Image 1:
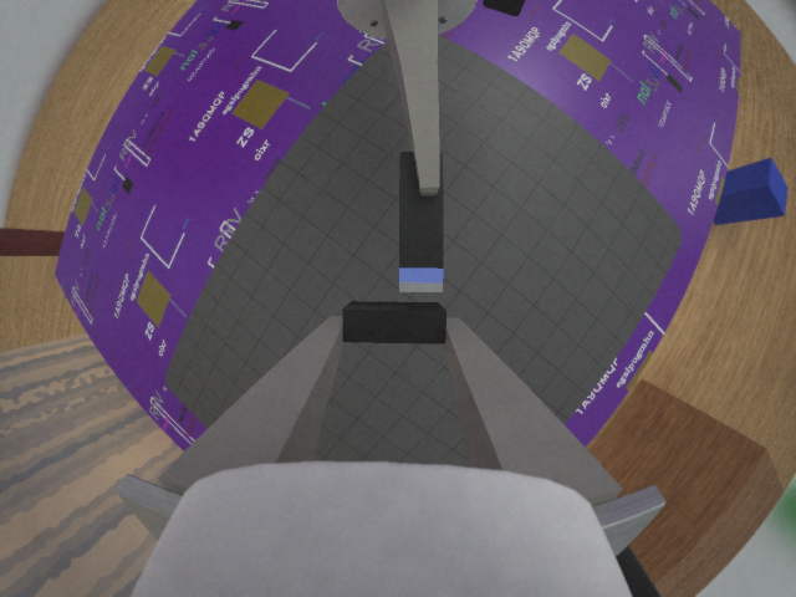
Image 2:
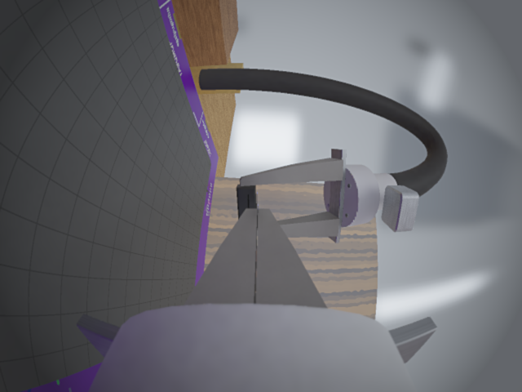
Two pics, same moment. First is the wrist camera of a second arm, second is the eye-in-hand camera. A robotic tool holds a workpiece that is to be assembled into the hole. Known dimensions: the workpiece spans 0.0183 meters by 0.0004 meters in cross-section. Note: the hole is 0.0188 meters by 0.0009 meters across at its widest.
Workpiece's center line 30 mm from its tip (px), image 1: [421, 220]
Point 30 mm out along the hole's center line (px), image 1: [408, 237]
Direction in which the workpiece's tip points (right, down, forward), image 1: [0.00, 0.99, 0.12]
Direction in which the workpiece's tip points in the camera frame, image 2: [-0.02, -0.27, 0.96]
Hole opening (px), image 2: [248, 204]
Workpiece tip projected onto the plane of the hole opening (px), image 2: [257, 198]
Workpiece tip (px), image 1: [421, 292]

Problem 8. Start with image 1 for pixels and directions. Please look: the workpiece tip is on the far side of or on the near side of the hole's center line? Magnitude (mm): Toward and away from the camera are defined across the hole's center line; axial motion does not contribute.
Near side, 8.8 mm

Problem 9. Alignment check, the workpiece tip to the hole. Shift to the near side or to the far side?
Far side

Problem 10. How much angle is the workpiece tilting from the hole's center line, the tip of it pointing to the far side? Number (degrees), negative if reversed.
1

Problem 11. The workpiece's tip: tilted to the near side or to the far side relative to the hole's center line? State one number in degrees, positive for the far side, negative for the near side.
1
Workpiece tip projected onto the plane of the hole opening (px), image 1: [420, 307]
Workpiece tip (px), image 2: [257, 200]
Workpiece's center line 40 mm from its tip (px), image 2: [257, 216]

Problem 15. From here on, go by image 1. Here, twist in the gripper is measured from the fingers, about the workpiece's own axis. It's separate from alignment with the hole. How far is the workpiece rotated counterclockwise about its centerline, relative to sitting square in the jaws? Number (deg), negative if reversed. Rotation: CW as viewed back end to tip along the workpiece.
1
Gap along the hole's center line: 6.4 mm
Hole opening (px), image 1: [407, 304]
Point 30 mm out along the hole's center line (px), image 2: [246, 215]

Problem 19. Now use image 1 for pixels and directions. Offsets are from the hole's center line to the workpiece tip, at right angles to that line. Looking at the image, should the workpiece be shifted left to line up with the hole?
Yes

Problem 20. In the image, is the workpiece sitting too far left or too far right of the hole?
Right

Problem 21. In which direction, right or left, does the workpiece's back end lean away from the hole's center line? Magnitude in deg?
Left, 1°

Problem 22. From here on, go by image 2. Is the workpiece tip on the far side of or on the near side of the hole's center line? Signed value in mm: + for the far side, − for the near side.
-6.6

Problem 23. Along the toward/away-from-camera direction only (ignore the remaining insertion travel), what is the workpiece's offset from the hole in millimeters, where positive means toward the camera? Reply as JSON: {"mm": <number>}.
{"mm": 6.6}
